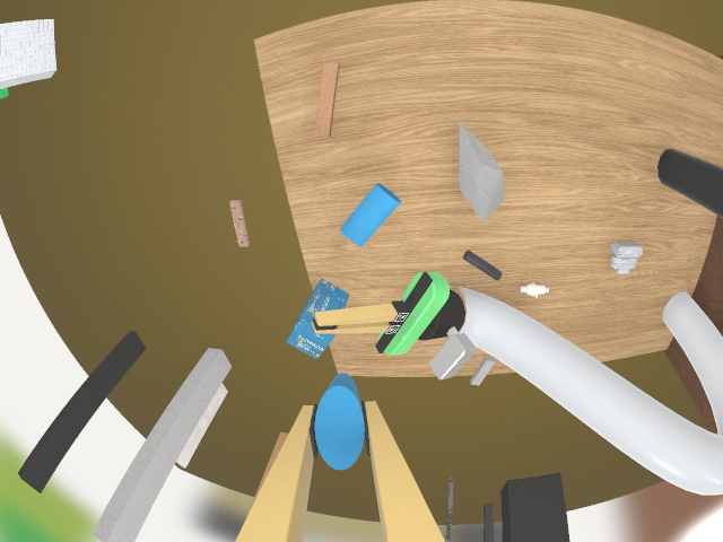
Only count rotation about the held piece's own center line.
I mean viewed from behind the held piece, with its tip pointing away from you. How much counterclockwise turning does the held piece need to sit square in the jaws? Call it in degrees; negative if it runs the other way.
4

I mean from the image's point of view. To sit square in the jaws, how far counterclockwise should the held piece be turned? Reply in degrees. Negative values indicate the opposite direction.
4

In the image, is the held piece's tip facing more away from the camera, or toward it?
Away
